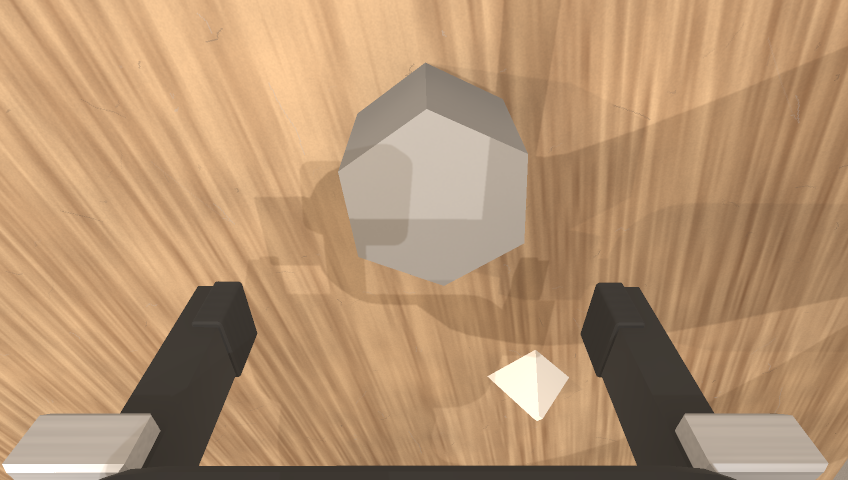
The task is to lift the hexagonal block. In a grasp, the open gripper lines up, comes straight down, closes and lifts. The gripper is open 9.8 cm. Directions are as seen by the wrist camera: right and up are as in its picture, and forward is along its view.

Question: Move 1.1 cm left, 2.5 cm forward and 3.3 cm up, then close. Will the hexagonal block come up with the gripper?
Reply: Yes

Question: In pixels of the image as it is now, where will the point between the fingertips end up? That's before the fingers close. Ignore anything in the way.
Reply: [387, 203]

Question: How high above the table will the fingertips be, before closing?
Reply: 1.5 cm
